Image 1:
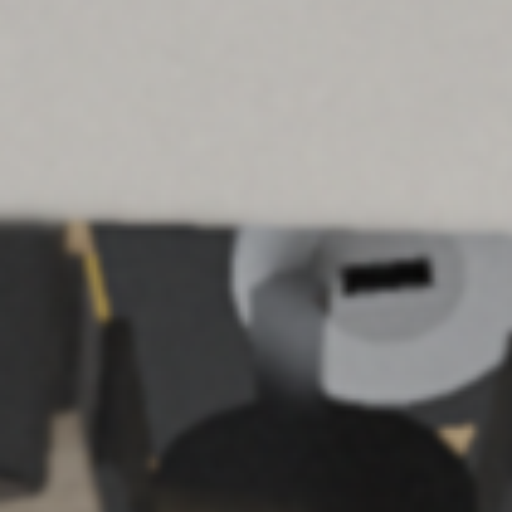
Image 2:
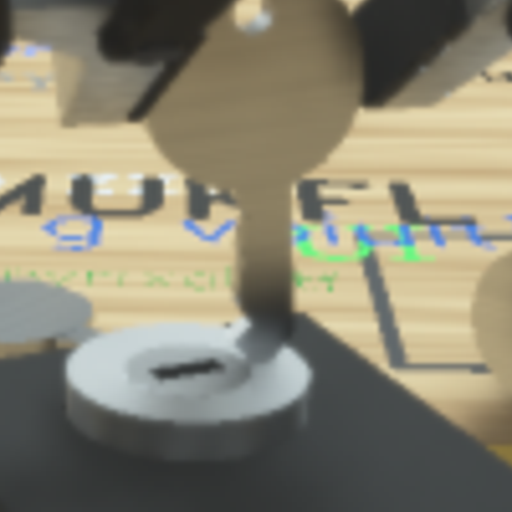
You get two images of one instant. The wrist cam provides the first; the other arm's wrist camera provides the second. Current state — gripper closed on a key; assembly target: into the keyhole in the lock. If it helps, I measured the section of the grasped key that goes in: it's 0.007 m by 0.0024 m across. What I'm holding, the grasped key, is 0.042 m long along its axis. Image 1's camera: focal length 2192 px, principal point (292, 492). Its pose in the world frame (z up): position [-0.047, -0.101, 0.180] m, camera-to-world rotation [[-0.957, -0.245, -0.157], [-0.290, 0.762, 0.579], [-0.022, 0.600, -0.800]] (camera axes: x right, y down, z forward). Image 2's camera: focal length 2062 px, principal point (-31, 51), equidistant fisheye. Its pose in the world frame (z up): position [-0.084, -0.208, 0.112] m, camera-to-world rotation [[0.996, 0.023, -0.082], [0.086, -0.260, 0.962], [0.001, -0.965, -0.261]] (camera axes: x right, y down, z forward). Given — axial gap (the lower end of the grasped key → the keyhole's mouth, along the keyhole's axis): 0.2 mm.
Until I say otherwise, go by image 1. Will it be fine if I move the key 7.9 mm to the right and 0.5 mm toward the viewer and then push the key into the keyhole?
No. Swing the key's back end 4 degrees to the left, pivoting on its leading end. Twist it 9 degrees anticlockwise, as seen from its back end. Then make that move, and push it straight in.
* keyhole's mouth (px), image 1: (386, 276)
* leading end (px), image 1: (289, 282)
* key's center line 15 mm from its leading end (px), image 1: (300, 384)
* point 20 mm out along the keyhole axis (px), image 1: (390, 416)
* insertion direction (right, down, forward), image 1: [0.02, -0.60, 0.80]
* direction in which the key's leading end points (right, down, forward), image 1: [-0.06, -0.60, 0.80]
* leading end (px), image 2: (259, 358)
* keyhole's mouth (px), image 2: (188, 369)
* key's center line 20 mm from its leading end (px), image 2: (254, 178)
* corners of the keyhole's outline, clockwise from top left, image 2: (147, 369), (214, 358), (228, 370), (160, 381)
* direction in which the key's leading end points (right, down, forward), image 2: [0.07, 0.96, 0.28]
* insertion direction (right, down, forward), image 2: [0.00, 0.97, 0.26]
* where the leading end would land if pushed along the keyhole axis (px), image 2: (258, 360)
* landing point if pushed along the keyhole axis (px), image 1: (289, 280)

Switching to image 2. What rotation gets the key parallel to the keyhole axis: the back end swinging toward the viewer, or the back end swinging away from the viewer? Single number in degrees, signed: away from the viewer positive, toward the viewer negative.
2

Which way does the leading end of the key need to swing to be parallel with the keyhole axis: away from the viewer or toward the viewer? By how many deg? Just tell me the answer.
2 degrees toward
